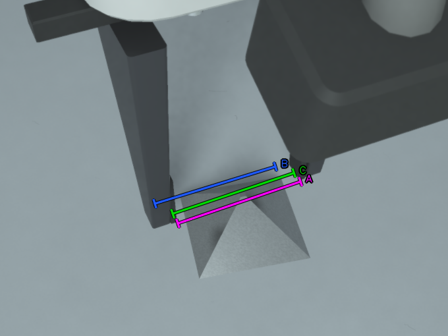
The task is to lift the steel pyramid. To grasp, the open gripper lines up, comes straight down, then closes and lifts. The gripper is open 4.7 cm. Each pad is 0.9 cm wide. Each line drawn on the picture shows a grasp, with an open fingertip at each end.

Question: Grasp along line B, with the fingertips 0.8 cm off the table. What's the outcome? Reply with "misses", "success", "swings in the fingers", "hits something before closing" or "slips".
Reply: slips
